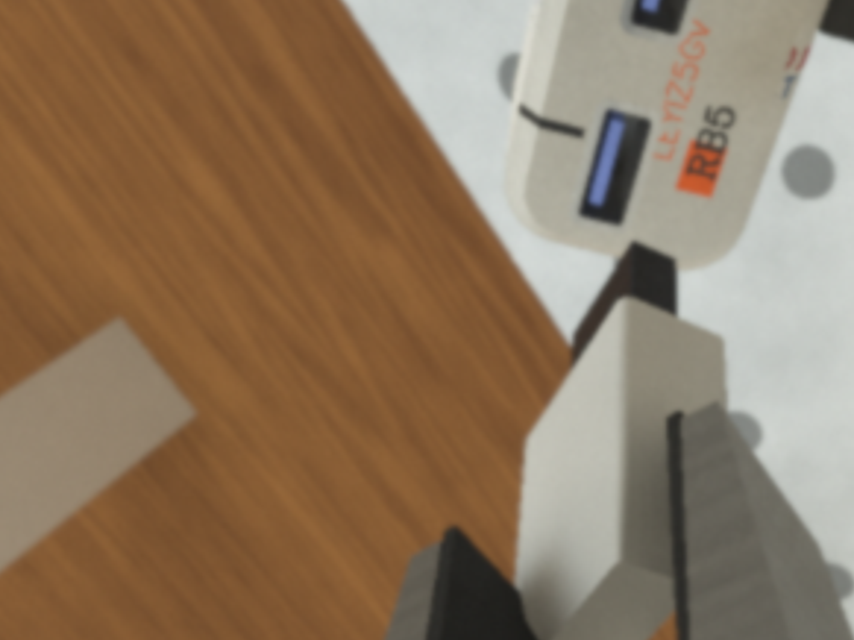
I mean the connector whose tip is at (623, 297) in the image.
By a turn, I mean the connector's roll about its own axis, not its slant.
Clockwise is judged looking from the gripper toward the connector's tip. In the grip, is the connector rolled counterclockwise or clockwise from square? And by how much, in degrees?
30° counterclockwise

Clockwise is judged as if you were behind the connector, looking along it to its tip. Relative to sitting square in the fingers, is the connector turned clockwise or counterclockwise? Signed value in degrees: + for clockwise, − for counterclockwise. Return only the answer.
-30

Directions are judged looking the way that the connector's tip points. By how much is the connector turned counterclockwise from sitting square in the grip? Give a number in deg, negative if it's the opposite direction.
+30

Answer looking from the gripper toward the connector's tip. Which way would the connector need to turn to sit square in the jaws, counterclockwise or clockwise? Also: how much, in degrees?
30° clockwise
